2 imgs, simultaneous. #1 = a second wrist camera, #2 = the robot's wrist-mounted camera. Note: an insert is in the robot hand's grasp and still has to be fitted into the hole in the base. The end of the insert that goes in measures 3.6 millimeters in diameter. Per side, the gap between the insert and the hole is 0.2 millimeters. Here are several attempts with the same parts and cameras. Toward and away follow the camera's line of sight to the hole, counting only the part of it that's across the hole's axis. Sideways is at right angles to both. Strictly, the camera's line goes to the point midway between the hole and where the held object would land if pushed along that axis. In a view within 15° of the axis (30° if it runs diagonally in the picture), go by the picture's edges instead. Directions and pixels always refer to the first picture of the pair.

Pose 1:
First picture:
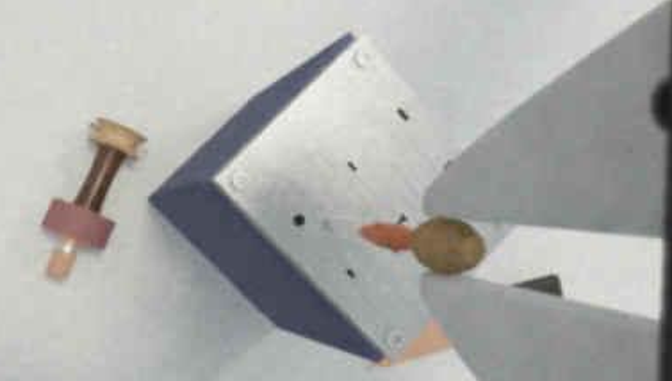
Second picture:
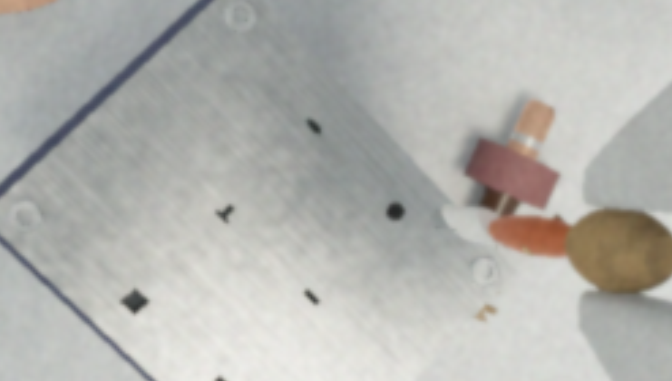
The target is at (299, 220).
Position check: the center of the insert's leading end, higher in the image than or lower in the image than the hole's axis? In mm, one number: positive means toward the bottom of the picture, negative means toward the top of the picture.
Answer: 0.0

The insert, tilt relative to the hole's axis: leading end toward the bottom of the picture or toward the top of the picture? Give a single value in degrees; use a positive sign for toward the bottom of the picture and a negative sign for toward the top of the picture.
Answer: 0

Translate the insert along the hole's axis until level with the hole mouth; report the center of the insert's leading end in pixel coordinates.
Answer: (299, 220)

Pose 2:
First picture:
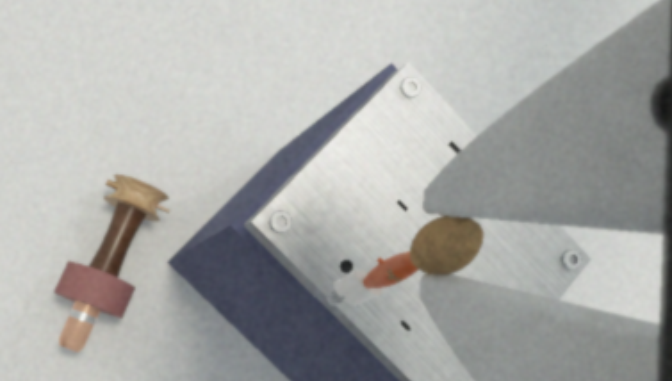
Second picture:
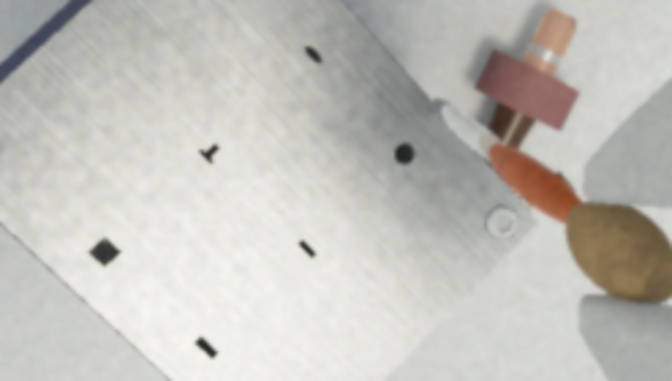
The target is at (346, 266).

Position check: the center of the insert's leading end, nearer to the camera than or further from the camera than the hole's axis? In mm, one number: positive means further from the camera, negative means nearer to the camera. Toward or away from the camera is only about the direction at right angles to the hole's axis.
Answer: -4.5

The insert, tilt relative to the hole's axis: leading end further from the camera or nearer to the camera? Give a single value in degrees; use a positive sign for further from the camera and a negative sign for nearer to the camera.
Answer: 1

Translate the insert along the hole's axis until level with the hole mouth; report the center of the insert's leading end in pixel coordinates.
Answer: (330, 299)

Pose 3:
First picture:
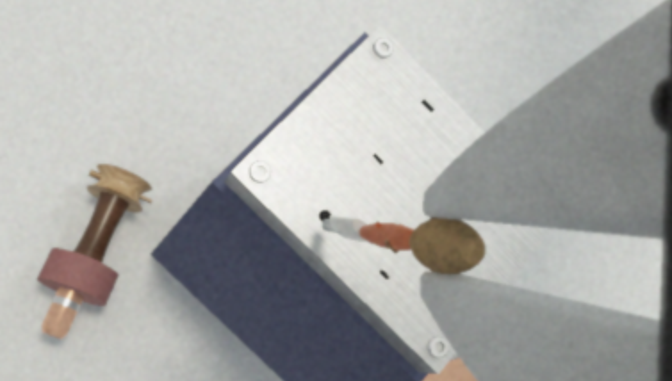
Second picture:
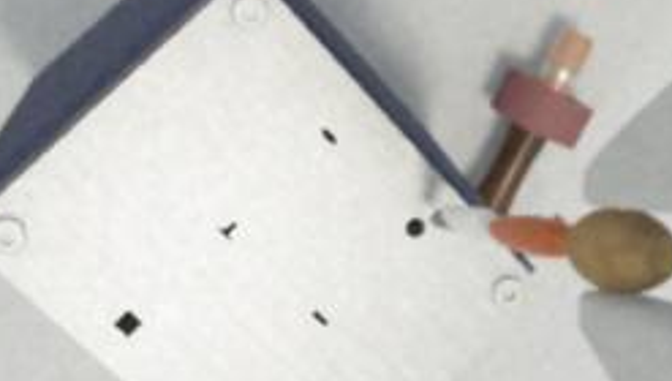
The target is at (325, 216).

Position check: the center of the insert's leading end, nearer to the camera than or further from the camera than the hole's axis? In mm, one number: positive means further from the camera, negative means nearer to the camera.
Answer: -3.5

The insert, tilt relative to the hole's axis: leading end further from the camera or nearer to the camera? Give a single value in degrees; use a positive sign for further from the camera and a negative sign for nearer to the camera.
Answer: 5

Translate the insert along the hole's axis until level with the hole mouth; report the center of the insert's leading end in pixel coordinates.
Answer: (319, 229)

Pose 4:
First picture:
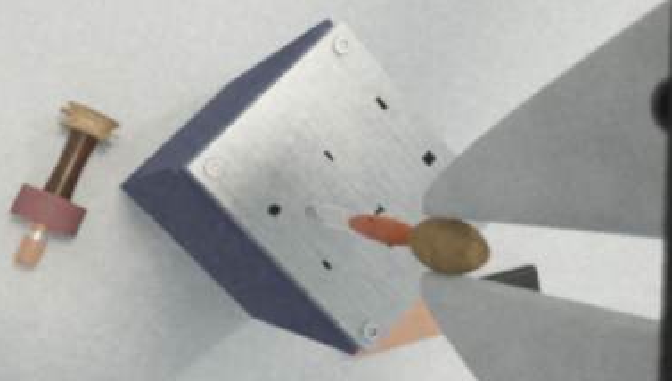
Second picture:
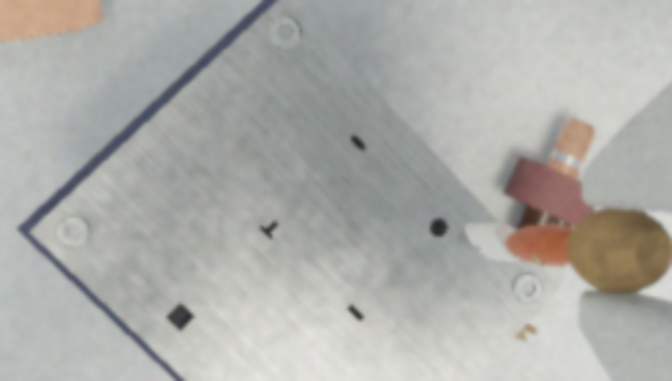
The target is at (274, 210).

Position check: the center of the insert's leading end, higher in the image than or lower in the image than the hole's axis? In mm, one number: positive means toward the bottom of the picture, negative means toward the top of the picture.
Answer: -1.1

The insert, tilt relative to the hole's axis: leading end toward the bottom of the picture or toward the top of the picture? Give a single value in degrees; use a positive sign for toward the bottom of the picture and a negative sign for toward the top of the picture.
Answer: -2

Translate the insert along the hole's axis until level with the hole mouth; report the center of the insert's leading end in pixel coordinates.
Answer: (283, 206)

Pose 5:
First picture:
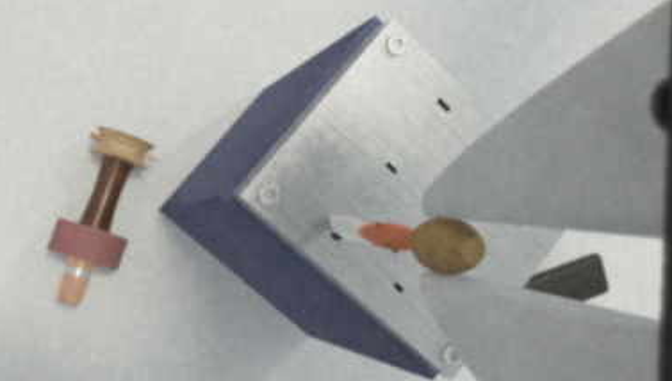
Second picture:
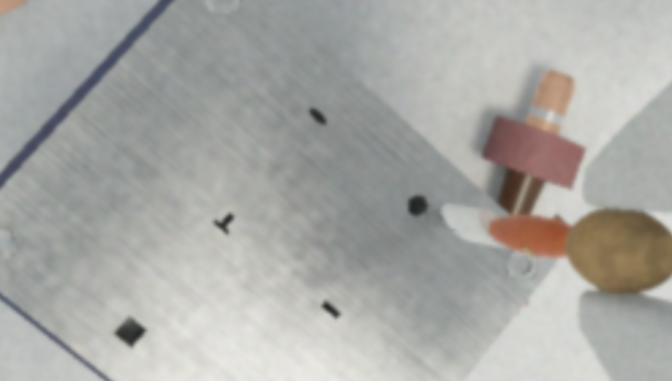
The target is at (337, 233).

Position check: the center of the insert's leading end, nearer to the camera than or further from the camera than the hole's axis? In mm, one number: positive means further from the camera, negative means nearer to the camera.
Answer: -3.9

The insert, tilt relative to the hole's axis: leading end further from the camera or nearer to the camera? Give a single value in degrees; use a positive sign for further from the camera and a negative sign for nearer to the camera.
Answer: 0

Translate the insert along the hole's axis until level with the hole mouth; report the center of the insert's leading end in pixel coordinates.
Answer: (325, 224)
